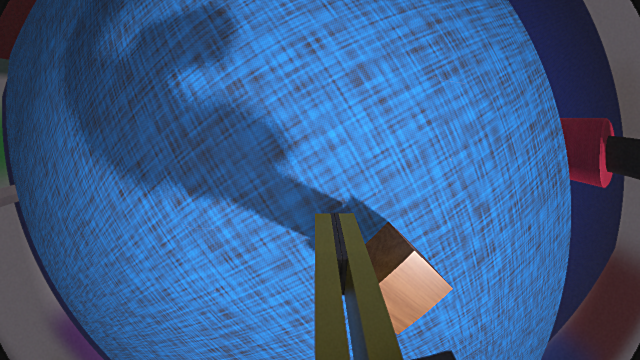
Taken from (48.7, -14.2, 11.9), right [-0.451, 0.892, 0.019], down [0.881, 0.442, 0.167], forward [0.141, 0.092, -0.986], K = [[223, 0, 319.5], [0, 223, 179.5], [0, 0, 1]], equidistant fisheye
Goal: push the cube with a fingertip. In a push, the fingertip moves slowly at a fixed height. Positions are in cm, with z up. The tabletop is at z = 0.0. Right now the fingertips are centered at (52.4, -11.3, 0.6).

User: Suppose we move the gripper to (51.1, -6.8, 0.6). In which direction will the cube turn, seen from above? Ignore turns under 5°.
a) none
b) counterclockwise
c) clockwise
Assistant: c
